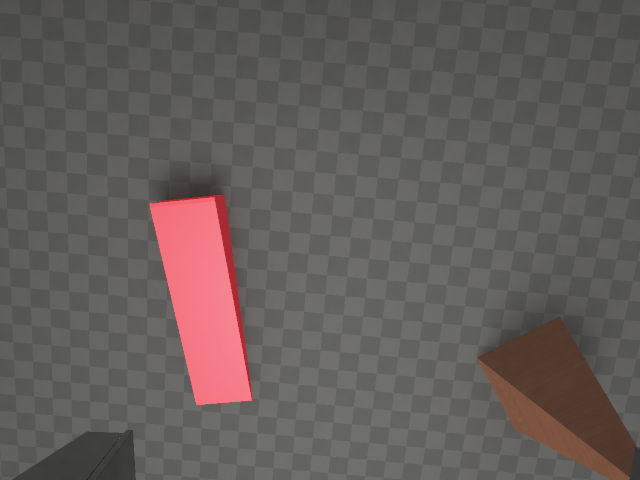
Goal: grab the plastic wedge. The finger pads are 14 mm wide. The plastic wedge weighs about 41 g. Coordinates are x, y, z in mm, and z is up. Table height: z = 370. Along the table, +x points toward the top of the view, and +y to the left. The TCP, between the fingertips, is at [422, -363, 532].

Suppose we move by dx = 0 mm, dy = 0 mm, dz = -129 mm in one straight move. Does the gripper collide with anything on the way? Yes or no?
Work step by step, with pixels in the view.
Path of the gripper's tip: [379, 474] to [347, 279]
Height above the table: 162 mm to 33 mm
Nothing is in the way.
Answer: No
